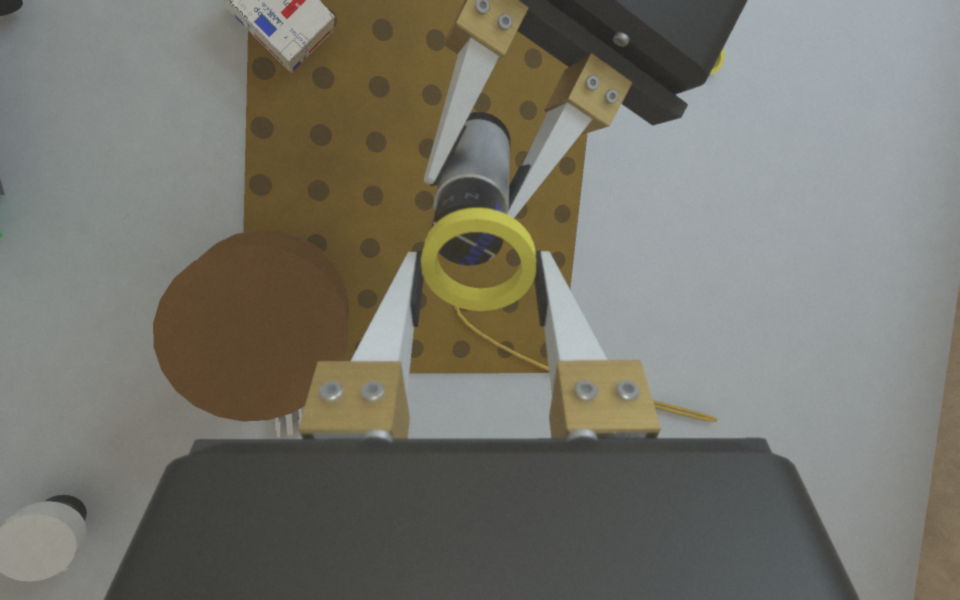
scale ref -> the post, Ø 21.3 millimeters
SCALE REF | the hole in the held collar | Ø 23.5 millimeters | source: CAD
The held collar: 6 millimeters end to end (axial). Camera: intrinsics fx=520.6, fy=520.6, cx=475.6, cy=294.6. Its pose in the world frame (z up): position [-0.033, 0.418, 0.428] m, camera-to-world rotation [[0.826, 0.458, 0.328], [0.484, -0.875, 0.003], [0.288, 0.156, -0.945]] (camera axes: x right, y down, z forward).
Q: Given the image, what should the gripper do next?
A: Move the held collar 0.0040 m to the left. Then slide it straight on.

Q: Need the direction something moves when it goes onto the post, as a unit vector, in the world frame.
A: [0.00, 0.60, -0.80]

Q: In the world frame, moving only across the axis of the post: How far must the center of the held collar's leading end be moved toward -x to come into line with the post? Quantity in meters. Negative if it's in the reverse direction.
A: 0.0035

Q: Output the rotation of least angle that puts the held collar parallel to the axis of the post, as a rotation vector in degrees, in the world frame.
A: [0, 0, 0]
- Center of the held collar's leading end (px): (479, 255)
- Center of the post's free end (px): (467, 236)
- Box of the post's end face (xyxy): [430, 204, 503, 265]
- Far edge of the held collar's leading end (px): (474, 297)
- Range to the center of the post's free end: 15.2 cm
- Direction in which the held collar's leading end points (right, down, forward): [0.06, -0.65, 0.76]
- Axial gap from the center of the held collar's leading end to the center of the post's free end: 0.0086 m
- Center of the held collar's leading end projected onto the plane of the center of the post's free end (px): (481, 238)
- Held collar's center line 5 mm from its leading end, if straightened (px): (478, 266)
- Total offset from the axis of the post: 0.0040 m
